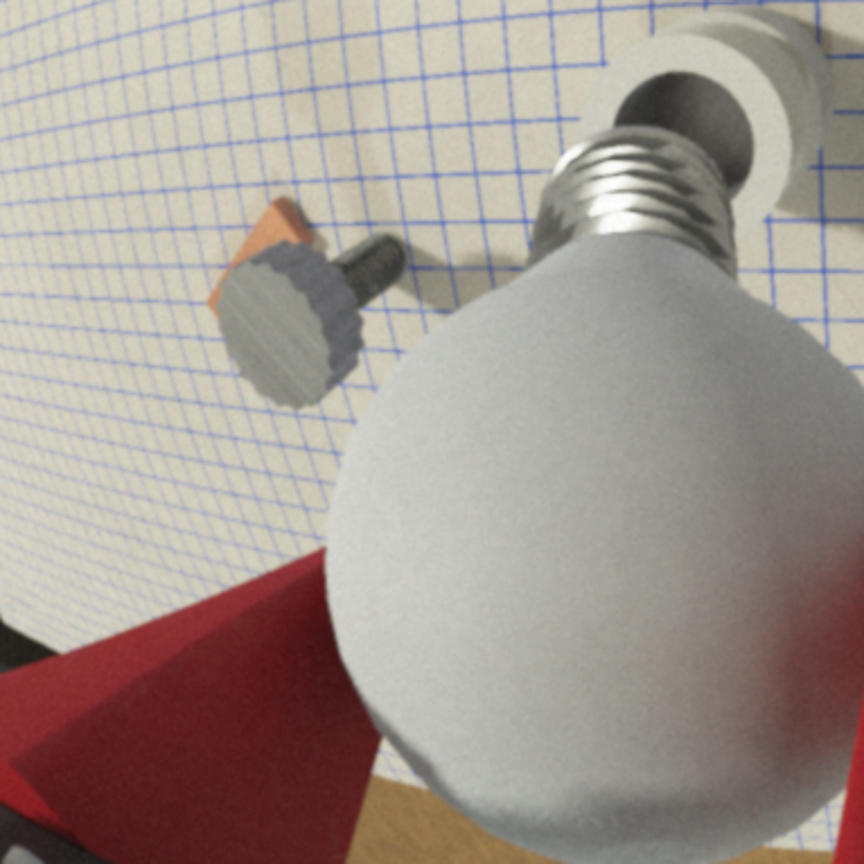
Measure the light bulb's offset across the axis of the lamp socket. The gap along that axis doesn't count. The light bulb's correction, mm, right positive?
-6.1 mm
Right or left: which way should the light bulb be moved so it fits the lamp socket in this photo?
left
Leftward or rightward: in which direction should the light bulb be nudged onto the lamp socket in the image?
Leftward
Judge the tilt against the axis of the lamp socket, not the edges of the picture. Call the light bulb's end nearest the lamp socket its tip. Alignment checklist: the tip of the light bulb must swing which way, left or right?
right
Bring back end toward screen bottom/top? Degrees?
Toward screen top, 15°
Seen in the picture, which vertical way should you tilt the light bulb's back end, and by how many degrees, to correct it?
Up, 15°
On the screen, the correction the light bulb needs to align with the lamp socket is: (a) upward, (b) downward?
(b) downward
